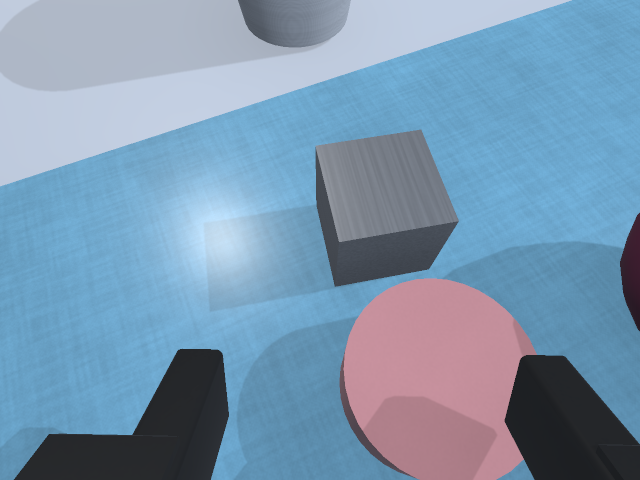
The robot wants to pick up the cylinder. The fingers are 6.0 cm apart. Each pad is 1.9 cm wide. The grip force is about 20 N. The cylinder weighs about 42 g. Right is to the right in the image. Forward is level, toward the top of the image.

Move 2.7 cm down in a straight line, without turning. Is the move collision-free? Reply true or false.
false
